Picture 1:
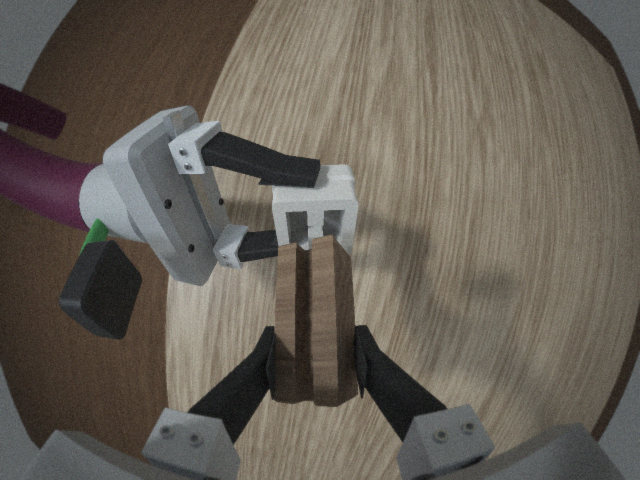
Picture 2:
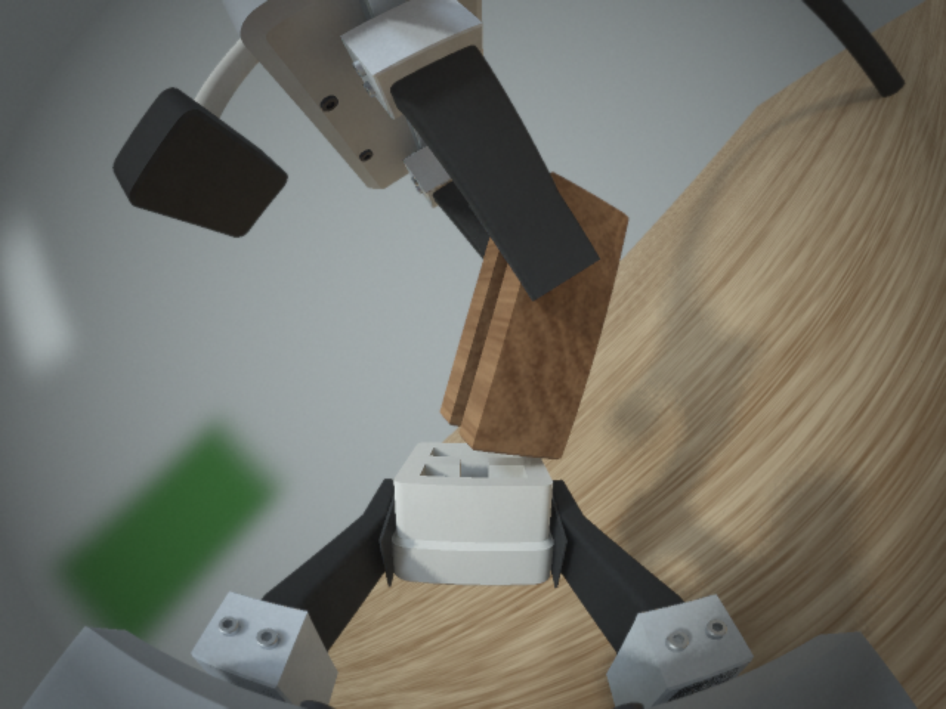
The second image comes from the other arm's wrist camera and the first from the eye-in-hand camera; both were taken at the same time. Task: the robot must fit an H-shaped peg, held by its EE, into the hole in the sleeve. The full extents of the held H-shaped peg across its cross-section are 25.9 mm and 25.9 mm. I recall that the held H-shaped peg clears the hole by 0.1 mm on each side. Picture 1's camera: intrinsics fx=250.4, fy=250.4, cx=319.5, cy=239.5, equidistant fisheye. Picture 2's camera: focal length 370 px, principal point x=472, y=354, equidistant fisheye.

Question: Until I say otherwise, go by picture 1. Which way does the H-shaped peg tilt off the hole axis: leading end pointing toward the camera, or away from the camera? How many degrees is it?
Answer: toward, 15 deg
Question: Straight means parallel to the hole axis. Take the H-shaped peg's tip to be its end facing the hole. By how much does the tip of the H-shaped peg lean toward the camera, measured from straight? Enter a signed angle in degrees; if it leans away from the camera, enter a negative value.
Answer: 15°
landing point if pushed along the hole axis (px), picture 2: x=496, y=461
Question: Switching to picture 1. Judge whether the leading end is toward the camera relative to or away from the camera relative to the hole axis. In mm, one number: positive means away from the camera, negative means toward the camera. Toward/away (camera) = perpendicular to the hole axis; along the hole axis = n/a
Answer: 5.9
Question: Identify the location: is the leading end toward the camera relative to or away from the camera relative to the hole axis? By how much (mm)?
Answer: away, 5.9 mm
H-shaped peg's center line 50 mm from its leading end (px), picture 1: x=318, y=360
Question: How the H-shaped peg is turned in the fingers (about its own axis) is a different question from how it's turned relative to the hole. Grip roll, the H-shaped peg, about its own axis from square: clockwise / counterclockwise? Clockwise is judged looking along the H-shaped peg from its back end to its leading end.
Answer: counterclockwise
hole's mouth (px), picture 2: x=474, y=461
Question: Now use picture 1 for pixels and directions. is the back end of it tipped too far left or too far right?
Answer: left
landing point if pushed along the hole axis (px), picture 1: x=315, y=240
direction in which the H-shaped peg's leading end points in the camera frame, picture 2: [-0.28, 0.96, 0.07]
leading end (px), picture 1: x=316, y=250
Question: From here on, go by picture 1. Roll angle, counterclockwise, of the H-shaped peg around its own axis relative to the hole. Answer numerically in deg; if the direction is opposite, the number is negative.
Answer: 24
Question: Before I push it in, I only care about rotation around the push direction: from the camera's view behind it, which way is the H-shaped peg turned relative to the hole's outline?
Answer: Counterclockwise
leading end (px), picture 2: x=496, y=437
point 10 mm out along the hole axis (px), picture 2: x=475, y=425
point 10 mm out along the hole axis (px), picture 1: x=316, y=247
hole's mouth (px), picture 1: x=315, y=231
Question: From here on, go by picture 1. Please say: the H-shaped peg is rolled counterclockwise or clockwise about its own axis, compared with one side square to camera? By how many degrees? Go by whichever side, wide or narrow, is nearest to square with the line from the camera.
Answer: counterclockwise, 24 deg
